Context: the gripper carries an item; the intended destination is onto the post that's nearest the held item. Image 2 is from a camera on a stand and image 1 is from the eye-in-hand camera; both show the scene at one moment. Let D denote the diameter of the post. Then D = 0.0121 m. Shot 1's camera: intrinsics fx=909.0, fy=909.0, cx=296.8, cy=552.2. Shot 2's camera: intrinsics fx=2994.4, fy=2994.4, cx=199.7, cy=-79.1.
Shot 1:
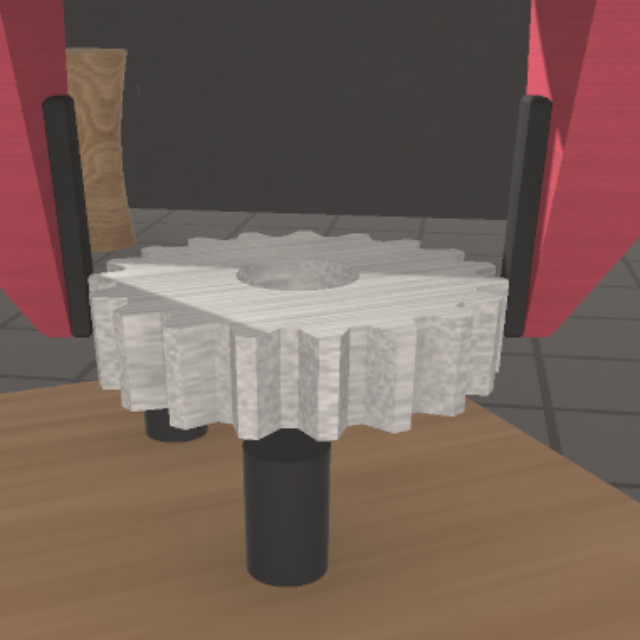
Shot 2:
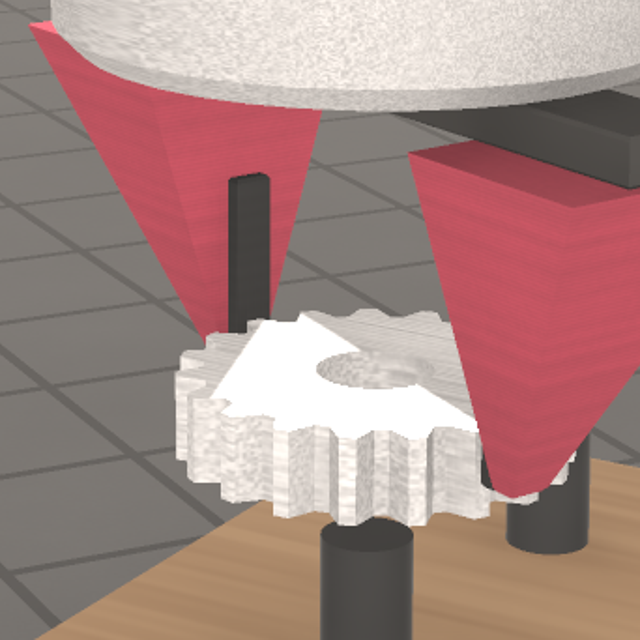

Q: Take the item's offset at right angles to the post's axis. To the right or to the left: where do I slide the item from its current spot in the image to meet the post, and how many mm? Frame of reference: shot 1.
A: To the left, 2 mm
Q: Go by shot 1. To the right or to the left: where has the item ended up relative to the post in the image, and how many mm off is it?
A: To the right, 2 mm
